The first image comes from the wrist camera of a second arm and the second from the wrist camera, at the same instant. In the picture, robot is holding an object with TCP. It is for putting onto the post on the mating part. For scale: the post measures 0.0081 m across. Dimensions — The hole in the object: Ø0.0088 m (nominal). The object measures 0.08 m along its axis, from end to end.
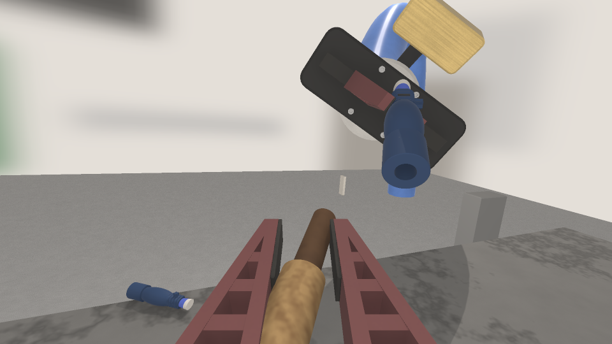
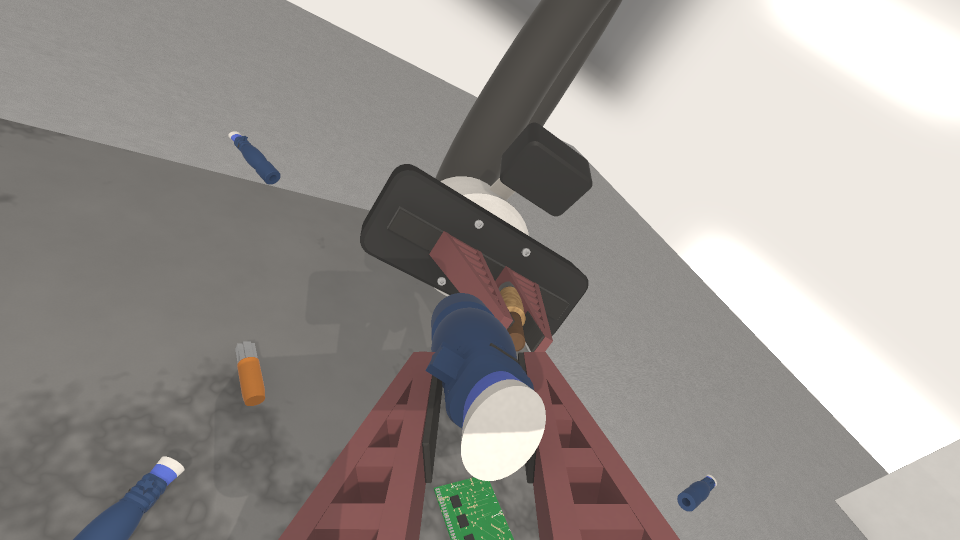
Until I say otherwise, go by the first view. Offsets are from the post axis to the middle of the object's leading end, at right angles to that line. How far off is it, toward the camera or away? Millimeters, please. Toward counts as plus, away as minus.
+7.0 mm
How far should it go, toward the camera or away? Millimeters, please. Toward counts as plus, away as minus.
-7.0 mm
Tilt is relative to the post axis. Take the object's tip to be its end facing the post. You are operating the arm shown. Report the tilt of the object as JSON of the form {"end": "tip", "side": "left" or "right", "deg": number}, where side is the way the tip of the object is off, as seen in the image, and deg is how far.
{"end": "tip", "side": "right", "deg": 2}
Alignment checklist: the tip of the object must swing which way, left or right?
left
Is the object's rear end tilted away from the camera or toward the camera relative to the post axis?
toward
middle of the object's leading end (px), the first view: (405, 172)
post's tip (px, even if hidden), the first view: (324, 216)
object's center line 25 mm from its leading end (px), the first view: (403, 138)
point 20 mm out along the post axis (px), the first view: (335, 188)
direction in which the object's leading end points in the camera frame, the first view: [-0.24, 0.64, -0.74]
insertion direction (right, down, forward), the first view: [-0.27, 0.44, -0.86]
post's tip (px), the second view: (515, 343)
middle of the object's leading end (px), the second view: (460, 322)
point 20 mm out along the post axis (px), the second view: (518, 366)
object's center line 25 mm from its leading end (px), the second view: (467, 340)
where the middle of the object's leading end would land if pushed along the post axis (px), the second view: (466, 294)
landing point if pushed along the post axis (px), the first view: (409, 213)
